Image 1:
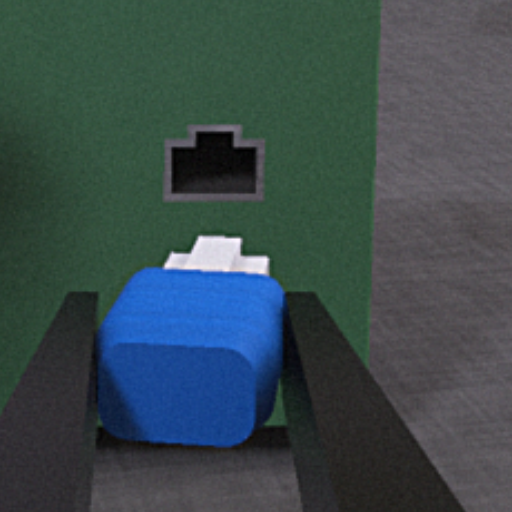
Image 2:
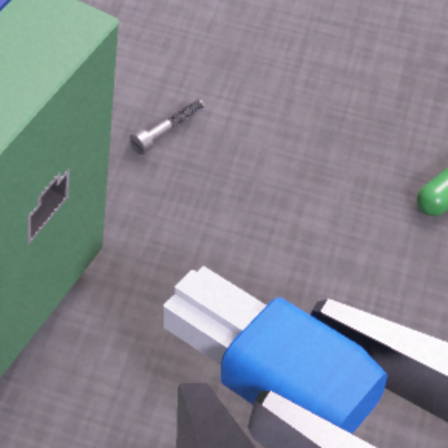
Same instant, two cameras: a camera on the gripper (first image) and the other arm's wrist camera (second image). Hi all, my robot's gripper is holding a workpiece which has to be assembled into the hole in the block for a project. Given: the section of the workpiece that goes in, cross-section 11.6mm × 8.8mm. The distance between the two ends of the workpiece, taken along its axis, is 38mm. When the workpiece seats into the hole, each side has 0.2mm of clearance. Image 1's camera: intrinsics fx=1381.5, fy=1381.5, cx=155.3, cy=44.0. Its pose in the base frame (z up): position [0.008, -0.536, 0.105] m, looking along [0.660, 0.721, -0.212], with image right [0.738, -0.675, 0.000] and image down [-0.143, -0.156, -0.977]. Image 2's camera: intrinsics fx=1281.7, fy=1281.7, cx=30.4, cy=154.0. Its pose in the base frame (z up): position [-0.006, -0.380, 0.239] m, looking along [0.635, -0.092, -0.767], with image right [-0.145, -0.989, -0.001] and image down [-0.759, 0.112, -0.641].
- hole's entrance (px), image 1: (214,170)
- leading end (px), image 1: (219,281)
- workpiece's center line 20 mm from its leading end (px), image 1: (199,333)
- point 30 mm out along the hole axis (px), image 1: (224,246)
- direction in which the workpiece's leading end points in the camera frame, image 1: [0.15, -0.11, 0.98]
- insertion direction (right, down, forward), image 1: [0.00, -0.21, 0.98]
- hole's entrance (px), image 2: (48,206)
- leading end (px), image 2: (182,296)
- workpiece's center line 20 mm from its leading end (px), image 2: (272,354)
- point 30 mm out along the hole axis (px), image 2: (186,280)
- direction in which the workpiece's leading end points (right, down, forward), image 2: [-0.73, -0.45, 0.52]
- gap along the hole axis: 29.9 mm
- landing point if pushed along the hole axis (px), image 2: (46,222)
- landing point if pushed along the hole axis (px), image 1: (210,201)
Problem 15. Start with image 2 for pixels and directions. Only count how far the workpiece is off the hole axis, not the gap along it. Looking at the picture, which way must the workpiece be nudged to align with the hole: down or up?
Up
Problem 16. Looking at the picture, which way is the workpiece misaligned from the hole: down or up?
Down
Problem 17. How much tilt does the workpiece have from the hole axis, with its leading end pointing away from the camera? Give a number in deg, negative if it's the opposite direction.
10
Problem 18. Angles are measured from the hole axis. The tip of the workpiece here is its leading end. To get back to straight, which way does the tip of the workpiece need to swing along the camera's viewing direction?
Toward the camera
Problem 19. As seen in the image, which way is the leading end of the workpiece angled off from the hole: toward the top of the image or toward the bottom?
top
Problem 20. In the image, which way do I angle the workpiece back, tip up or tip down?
Tip down
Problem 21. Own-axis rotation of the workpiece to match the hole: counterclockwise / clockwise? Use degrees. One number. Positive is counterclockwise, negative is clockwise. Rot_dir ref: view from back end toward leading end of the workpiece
0
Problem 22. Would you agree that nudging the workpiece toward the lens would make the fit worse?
No
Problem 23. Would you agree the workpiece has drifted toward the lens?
No
